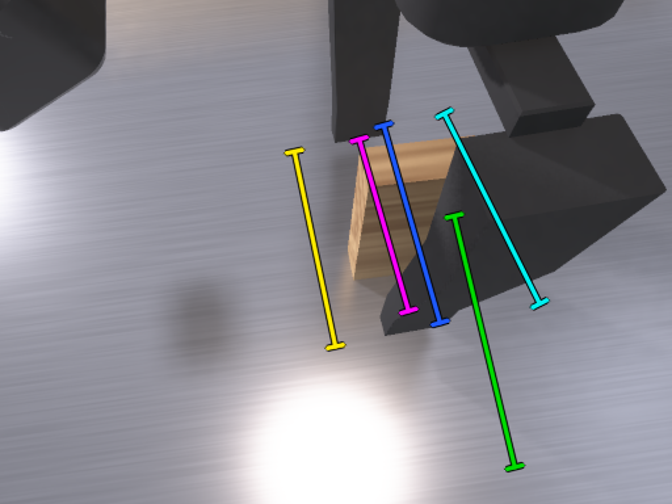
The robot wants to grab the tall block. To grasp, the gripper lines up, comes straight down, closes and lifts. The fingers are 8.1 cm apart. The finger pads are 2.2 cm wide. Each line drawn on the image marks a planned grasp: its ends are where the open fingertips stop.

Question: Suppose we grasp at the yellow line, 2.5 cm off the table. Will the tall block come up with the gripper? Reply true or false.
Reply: false
